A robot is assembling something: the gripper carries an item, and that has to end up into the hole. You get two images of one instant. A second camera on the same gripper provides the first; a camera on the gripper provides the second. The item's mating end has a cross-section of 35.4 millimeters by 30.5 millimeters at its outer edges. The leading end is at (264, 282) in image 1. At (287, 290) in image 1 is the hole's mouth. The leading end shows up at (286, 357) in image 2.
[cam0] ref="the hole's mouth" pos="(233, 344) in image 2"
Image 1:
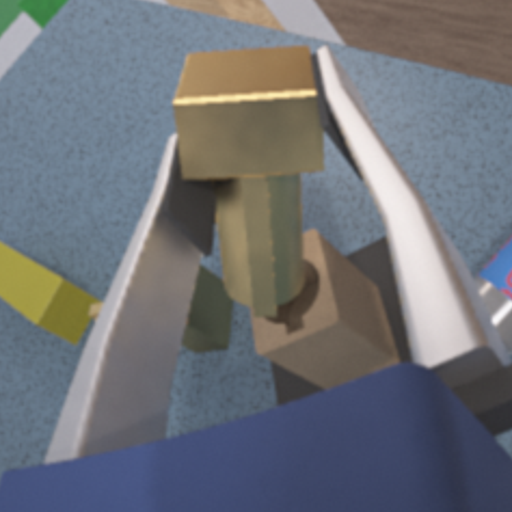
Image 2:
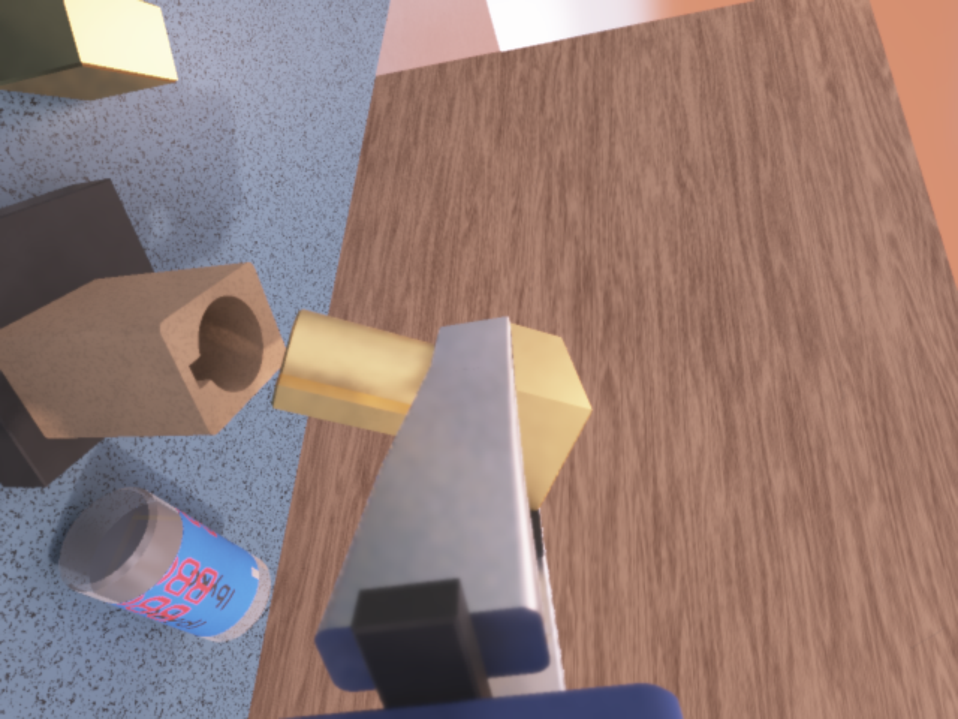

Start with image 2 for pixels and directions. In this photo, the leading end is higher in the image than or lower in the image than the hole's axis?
lower
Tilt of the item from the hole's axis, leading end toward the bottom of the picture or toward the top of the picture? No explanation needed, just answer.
up
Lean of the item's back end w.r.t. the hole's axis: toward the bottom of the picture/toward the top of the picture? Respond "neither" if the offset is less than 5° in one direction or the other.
down
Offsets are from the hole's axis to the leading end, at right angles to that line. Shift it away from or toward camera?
Away
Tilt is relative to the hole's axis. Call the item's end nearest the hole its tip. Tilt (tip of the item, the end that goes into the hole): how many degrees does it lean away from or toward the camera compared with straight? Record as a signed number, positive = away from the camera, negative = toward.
-30°
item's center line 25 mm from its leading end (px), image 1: (260, 230)
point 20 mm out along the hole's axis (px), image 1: (261, 271)
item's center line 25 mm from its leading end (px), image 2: (368, 377)
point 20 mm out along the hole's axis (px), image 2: (288, 340)
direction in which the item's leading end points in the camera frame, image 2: [-0.94, -0.25, -0.24]
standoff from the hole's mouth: 23 mm
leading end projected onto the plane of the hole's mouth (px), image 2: (221, 361)
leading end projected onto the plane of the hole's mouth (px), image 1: (294, 304)
